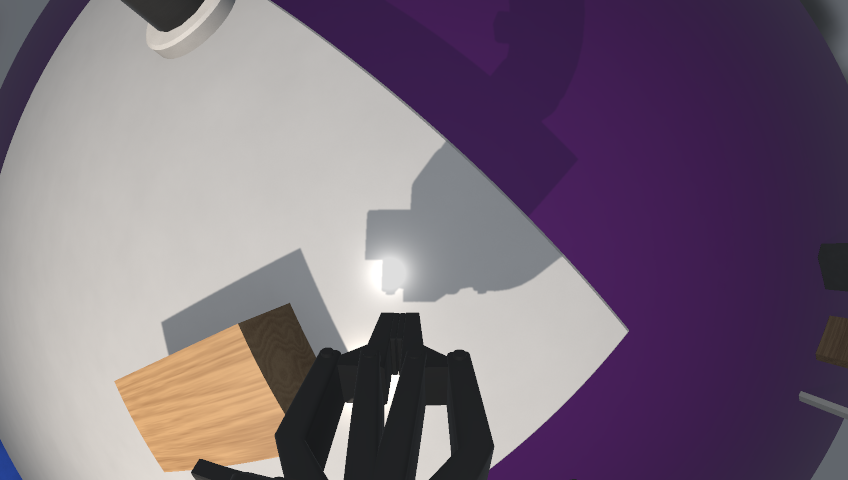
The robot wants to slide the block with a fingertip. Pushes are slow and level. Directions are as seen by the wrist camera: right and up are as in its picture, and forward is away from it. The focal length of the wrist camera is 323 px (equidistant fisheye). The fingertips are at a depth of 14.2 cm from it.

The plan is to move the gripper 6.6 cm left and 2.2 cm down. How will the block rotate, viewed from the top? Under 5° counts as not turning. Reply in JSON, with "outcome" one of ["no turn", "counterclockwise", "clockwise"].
{"outcome": "no turn"}
